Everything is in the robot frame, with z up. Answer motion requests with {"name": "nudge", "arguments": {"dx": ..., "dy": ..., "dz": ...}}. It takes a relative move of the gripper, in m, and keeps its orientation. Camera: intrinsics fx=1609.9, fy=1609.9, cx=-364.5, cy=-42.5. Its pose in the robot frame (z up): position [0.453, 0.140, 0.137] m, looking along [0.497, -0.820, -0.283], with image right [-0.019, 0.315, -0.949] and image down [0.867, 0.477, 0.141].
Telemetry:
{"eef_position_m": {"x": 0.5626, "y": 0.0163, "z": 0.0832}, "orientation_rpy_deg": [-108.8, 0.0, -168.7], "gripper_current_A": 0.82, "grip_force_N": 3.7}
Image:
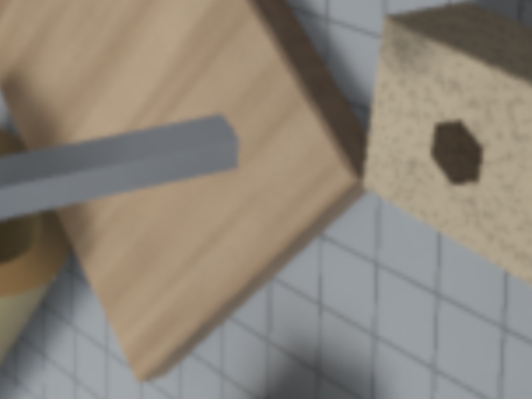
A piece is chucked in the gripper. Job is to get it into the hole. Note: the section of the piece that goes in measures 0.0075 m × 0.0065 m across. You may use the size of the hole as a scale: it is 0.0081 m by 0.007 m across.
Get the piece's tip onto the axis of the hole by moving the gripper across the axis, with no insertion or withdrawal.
{"name": "nudge", "arguments": {"dx": -0.0043, "dy": 0.0140, "dz": 0.0000}}
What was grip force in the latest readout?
3.7 N
